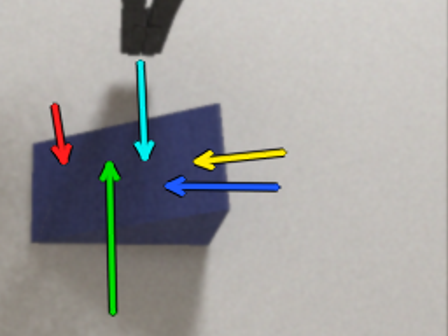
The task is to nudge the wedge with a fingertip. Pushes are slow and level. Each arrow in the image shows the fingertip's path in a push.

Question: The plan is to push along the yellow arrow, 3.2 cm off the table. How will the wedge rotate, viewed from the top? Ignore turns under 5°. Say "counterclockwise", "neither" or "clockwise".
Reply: neither
